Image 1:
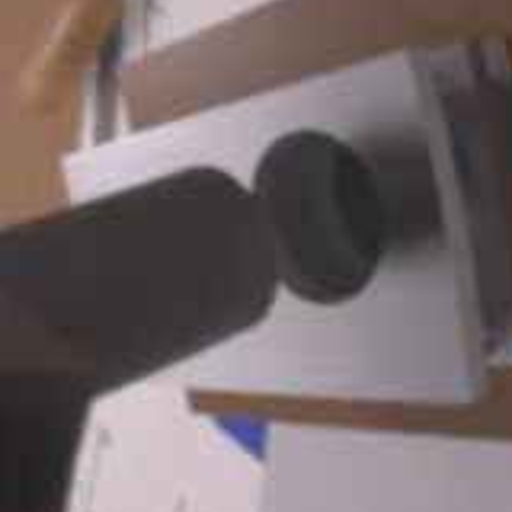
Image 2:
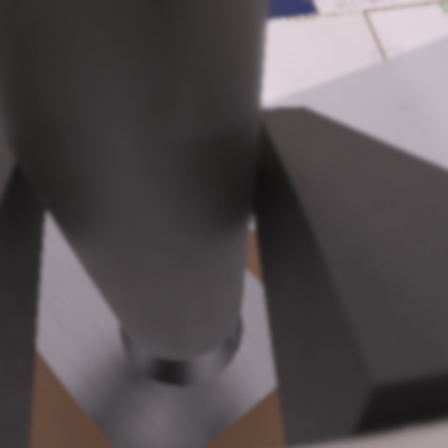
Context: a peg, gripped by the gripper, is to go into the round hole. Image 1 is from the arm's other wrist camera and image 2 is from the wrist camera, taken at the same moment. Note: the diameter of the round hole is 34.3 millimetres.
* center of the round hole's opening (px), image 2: (181, 326)
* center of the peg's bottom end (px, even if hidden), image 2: (179, 301)
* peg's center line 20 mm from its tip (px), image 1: (138, 280)
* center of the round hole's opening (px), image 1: (313, 218)
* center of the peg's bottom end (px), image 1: (225, 245)
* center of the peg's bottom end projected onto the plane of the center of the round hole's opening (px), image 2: (177, 321)
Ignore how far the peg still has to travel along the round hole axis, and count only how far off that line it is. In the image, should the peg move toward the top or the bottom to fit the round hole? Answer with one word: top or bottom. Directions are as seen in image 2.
bottom
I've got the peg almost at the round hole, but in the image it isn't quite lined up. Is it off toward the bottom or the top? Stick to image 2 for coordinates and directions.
top
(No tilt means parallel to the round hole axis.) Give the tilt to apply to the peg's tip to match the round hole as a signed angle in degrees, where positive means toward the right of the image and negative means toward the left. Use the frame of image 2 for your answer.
-5°
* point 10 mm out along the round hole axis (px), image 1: (280, 229)
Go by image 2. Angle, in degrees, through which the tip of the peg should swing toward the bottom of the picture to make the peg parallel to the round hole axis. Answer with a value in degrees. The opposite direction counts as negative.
0
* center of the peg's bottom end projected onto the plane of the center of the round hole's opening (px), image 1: (306, 219)
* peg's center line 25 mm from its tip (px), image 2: (172, 271)
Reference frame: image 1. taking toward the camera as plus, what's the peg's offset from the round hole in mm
-2 mm
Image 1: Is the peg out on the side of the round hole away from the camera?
Yes
